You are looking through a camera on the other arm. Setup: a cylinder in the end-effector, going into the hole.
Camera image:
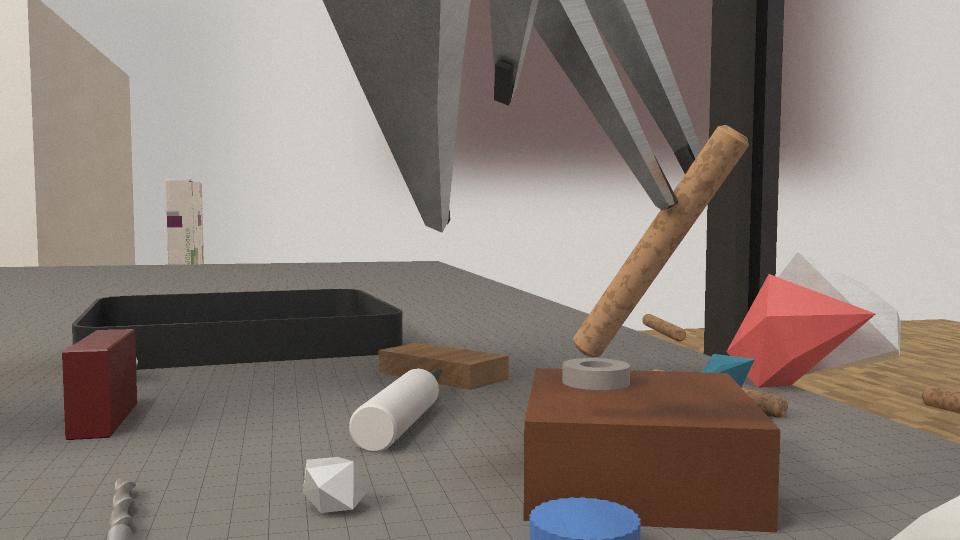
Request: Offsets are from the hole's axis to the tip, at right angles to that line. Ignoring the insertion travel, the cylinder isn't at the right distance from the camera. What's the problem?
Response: It's too close to the camera.

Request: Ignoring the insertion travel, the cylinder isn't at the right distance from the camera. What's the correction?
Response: Move it farther from the camera.

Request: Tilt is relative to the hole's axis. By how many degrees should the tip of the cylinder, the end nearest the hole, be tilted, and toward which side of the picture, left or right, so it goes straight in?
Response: 32° to the right

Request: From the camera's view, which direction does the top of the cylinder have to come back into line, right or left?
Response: Left

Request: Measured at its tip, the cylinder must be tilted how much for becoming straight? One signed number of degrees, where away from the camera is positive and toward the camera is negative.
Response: -13°

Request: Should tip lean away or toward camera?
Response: toward
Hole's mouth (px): [596, 364]
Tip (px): [584, 349]
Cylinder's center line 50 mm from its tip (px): [681, 210]
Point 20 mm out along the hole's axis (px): [597, 308]
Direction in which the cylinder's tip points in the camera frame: [-0.49, 0.80, 0.33]
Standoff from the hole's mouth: 14 mm
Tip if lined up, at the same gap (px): [596, 326]
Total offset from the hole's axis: 49 mm
